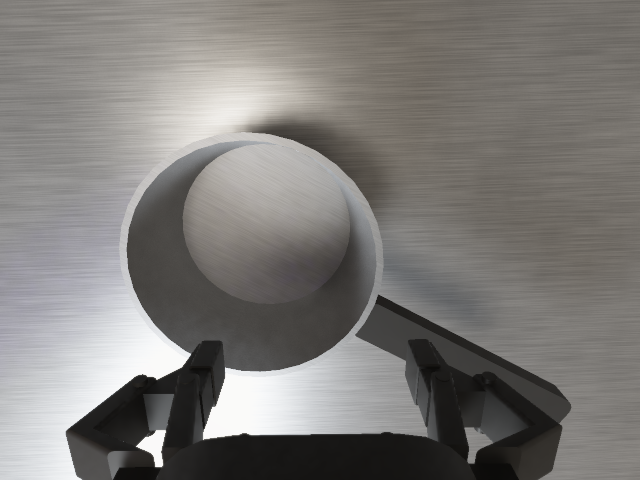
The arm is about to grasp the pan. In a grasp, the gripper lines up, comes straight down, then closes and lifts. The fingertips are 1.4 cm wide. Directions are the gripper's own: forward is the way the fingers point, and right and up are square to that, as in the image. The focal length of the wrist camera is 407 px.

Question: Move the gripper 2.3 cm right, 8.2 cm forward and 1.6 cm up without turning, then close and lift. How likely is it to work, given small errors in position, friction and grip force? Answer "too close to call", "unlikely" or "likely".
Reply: likely
